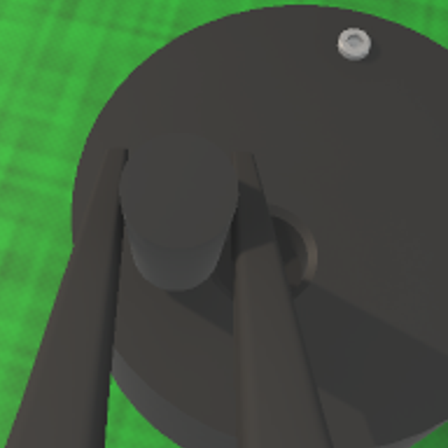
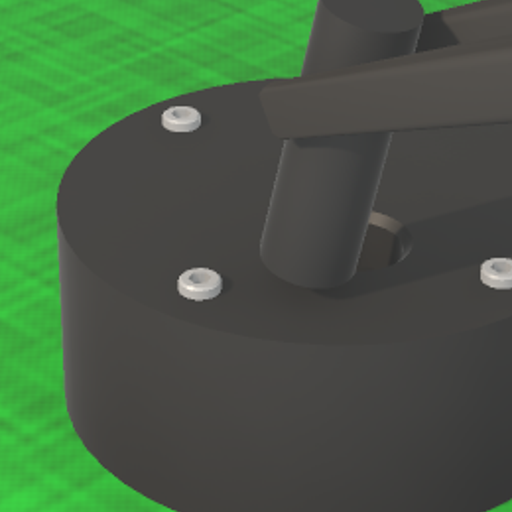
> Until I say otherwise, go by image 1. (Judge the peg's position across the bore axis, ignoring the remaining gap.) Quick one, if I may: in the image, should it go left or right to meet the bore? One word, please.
right

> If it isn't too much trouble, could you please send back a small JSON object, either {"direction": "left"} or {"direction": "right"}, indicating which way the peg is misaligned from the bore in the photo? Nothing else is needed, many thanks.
{"direction": "left"}

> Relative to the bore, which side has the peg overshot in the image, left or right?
Left

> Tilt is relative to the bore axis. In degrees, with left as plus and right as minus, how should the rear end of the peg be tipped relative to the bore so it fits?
+2°

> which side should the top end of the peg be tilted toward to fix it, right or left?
left

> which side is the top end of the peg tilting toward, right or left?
right

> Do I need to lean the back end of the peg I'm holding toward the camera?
No.

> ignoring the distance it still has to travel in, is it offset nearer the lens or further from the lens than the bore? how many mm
nearer the lens, 2.3 mm

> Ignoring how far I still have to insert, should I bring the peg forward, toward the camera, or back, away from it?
I should bring it back.
